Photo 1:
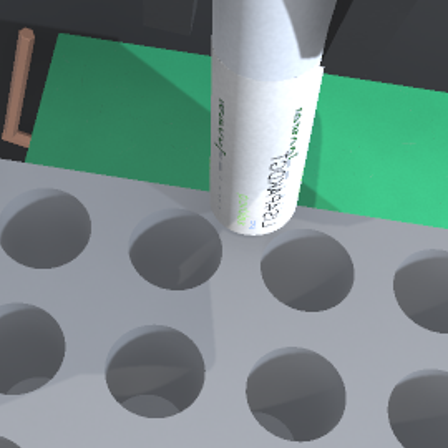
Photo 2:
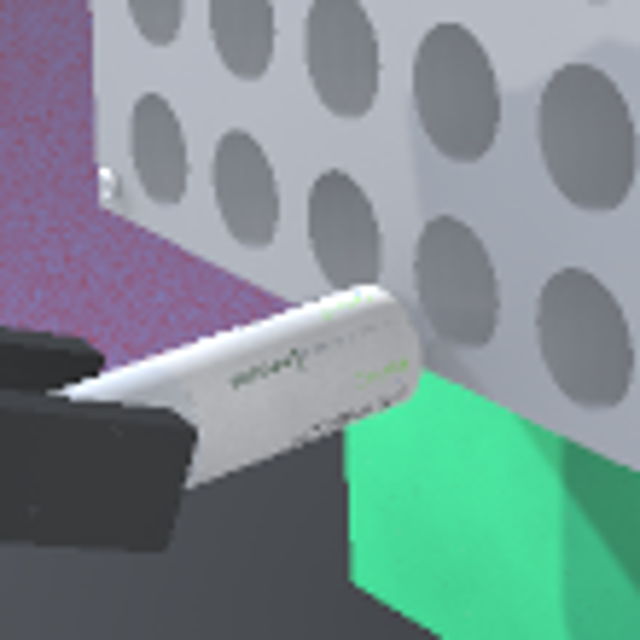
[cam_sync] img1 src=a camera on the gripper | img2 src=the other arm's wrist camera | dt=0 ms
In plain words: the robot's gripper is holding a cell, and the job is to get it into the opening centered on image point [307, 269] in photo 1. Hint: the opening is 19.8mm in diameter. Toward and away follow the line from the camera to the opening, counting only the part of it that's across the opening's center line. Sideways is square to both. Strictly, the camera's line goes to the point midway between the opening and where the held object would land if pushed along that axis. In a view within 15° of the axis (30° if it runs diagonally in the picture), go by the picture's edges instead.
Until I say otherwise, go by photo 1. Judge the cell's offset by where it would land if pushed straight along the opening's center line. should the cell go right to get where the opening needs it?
yes
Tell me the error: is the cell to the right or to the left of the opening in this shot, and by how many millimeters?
To the left, 15.9 millimeters
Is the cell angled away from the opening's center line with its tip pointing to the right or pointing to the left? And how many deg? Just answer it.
right, 7°
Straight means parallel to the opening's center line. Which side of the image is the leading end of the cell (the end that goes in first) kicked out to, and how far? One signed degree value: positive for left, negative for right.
-7°
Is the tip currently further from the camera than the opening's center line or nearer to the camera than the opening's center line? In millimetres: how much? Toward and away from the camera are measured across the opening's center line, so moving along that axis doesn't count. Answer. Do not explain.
further, 9.7 mm
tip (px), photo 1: (253, 199)
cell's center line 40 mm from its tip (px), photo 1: (269, 43)
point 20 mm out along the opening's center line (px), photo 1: (335, 213)
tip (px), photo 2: (381, 344)
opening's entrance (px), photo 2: (343, 234)
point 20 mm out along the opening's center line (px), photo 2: (232, 261)
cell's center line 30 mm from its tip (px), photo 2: (225, 402)
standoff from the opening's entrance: 2.8 mm
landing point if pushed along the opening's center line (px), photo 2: (397, 340)
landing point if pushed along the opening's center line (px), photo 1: (250, 207)
